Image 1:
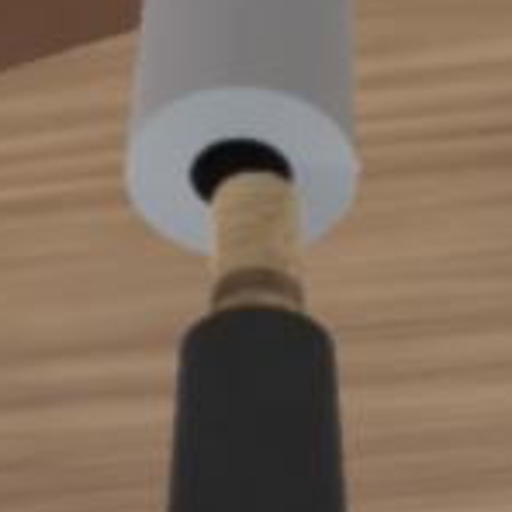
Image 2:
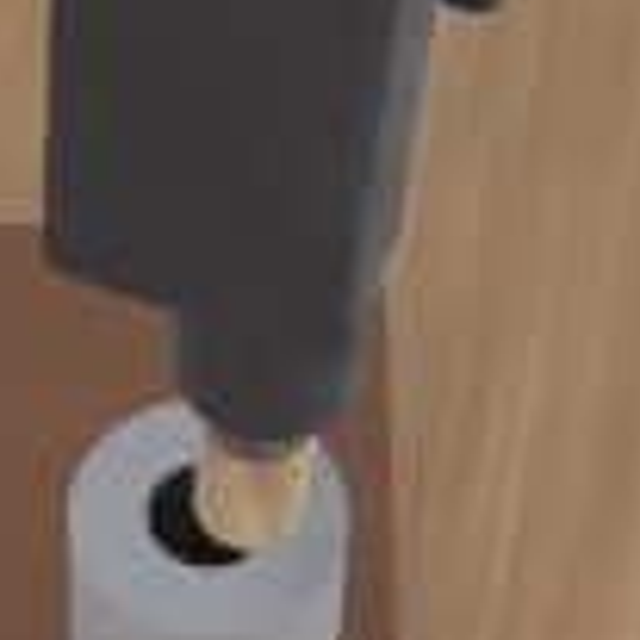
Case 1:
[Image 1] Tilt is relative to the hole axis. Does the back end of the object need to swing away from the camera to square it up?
No
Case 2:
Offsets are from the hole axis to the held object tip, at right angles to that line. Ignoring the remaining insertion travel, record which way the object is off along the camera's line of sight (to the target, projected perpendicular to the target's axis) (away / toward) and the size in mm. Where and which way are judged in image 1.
Away, 2 mm
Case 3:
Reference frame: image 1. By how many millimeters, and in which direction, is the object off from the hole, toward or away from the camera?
2 mm away from the camera
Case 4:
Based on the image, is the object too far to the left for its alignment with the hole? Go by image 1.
No
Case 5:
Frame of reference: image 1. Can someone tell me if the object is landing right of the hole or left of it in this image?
It's landing right of it.
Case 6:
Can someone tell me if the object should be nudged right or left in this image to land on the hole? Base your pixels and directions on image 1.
It should be nudged left.
